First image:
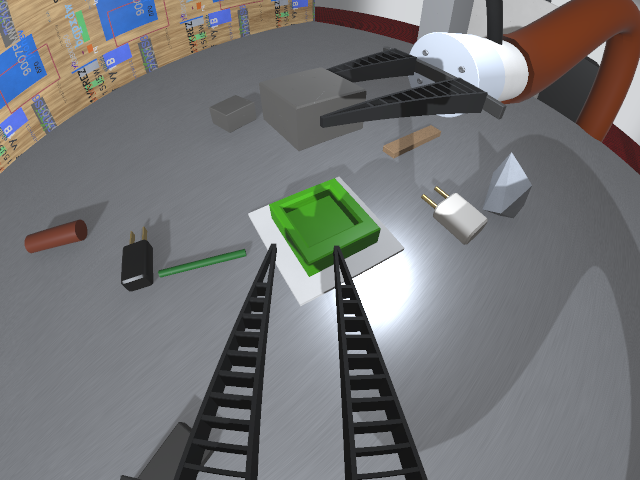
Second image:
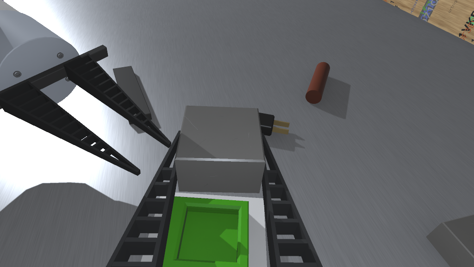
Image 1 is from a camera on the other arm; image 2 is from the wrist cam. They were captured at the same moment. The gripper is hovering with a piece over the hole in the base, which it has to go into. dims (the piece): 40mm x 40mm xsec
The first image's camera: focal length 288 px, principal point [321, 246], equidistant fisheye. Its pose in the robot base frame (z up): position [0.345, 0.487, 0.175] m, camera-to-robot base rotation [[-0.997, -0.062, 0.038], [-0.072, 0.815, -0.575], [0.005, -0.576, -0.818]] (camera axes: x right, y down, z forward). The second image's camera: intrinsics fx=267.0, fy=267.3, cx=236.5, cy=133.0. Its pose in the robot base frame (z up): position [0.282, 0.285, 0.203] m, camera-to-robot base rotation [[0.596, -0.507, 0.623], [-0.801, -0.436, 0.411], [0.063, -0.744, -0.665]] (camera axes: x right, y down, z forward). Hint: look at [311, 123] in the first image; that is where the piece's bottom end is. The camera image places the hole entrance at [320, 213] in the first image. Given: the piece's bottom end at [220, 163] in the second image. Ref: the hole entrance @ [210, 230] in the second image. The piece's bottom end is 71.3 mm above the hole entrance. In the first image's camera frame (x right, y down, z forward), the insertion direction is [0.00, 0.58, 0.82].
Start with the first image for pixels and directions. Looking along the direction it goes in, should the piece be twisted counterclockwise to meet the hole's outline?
No.
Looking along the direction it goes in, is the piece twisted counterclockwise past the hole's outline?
Yes.
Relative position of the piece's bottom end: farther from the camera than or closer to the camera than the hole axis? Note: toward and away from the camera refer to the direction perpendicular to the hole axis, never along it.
farther
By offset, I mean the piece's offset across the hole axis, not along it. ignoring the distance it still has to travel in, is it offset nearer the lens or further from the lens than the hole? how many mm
further from the lens, 3.9 mm
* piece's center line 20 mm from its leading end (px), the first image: [310, 91]
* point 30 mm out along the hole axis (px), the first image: [320, 182]
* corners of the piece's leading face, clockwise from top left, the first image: [265, 120], [321, 102], [360, 129], [299, 151]
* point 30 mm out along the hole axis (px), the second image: [209, 207]
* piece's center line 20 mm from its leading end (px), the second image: [221, 136]
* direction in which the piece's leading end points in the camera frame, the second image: [-0.06, 0.74, 0.67]
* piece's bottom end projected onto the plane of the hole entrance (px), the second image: [218, 228]
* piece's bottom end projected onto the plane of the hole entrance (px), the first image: [313, 209]
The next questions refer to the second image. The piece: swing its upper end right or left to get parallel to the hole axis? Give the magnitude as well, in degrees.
0°
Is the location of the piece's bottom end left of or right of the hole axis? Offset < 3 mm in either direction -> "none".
right
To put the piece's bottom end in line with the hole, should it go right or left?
left
